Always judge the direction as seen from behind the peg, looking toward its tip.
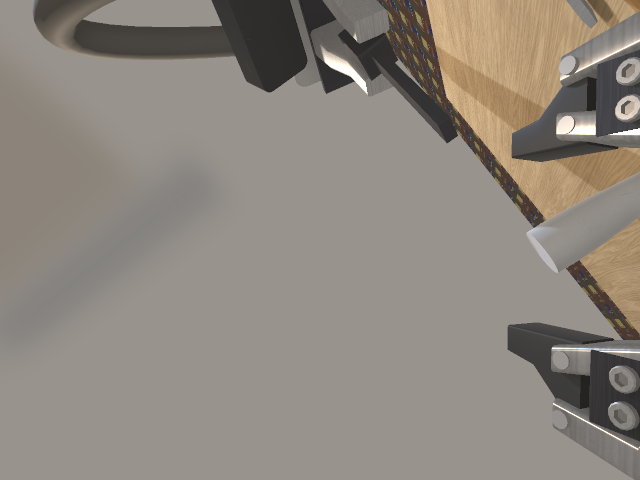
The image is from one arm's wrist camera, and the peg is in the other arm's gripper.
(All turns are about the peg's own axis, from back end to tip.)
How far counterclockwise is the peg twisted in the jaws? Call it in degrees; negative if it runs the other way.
-17
